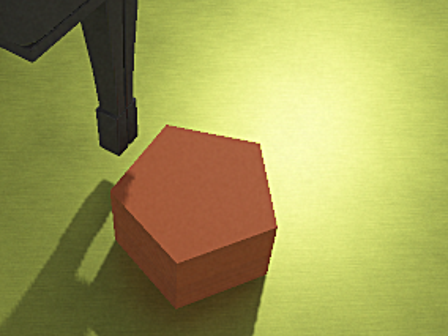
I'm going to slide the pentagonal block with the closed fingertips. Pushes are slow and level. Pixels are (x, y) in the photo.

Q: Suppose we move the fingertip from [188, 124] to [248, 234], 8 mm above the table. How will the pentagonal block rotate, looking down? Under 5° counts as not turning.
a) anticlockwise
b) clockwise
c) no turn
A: b
